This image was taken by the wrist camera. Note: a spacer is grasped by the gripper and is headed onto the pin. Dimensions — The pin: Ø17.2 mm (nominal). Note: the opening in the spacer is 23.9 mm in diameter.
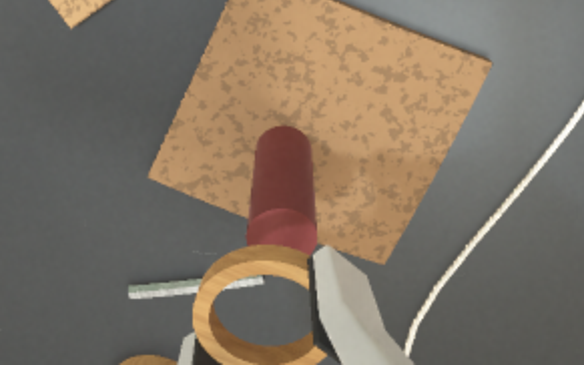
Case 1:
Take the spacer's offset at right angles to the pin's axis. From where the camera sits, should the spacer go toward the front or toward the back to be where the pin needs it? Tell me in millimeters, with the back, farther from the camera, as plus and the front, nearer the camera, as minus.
-3 mm

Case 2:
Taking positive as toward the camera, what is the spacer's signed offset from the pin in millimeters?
-3 mm

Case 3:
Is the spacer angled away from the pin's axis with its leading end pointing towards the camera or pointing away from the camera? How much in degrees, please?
away, 5°

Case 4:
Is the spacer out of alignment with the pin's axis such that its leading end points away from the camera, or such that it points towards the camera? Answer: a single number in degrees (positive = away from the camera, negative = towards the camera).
5

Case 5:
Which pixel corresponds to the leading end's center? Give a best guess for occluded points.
(268,303)

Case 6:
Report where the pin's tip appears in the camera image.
(281,237)

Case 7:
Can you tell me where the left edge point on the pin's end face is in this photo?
(246,236)

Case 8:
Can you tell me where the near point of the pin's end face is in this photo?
(282,208)

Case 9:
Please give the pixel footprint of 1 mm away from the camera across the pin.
3.3

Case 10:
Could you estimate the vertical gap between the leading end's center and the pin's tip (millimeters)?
24 mm

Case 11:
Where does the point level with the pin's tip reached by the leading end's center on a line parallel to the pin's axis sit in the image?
(271,248)

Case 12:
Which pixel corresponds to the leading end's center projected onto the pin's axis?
(280,292)

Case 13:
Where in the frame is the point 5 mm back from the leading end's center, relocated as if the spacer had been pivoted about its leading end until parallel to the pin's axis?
(268,316)
